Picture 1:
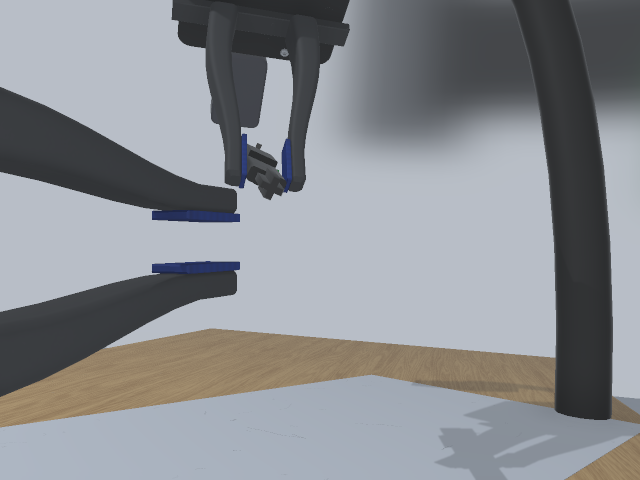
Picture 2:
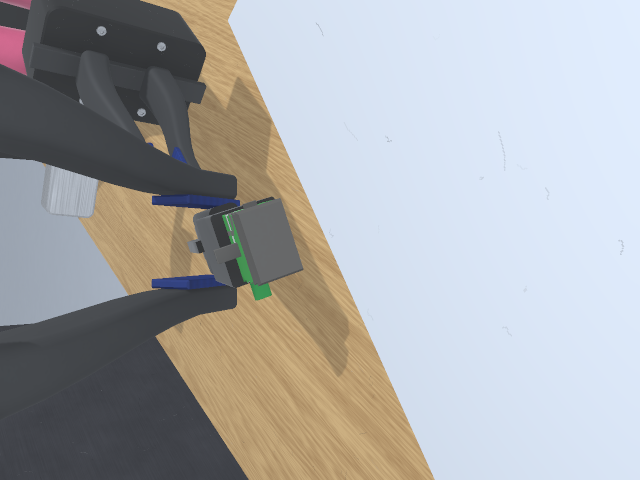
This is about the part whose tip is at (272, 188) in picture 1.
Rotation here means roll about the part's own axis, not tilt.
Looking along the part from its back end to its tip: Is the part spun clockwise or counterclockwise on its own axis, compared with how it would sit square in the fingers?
Counterclockwise
